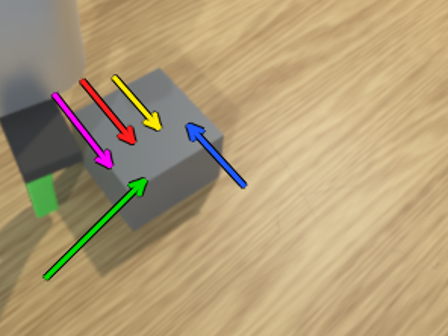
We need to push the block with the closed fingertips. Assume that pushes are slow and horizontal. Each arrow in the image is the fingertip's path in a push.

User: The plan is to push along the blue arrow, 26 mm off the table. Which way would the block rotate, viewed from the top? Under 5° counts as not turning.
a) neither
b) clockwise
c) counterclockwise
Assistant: c
